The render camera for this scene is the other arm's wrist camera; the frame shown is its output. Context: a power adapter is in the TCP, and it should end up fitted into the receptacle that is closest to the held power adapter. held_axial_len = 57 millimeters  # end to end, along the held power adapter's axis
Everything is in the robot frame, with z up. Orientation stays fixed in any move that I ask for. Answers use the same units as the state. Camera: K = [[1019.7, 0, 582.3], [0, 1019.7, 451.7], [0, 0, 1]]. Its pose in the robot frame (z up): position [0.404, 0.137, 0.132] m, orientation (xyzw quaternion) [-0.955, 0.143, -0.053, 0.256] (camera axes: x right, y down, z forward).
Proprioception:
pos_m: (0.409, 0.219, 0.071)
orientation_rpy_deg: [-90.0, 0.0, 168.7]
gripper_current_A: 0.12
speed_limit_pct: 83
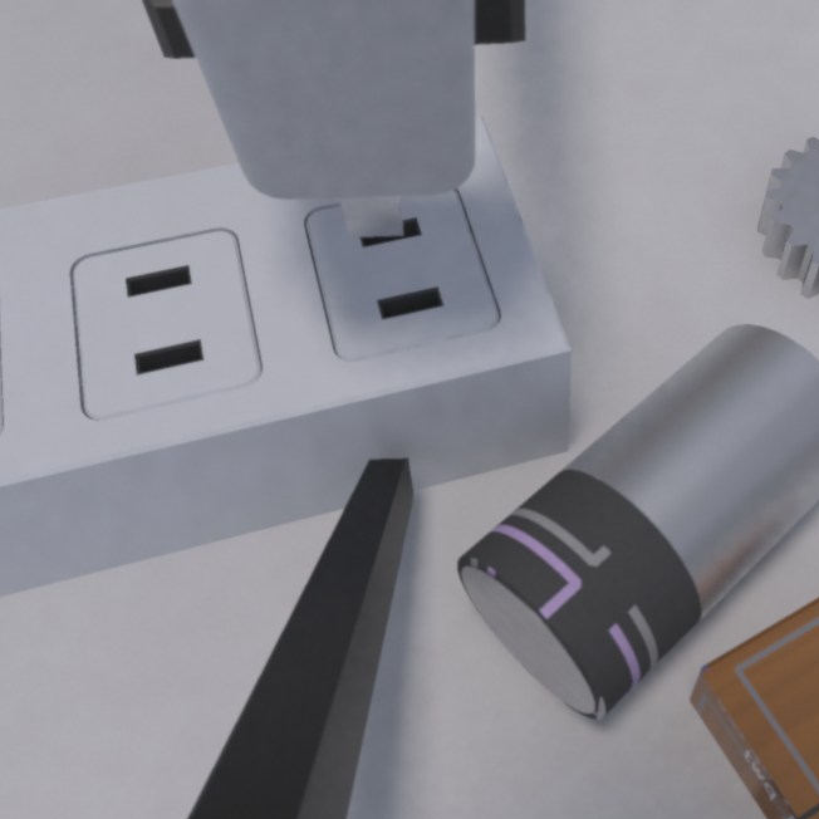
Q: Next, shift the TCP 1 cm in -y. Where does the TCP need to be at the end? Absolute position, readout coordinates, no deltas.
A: (0.409, 0.209, 0.071)

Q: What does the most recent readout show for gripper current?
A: 0.12 A
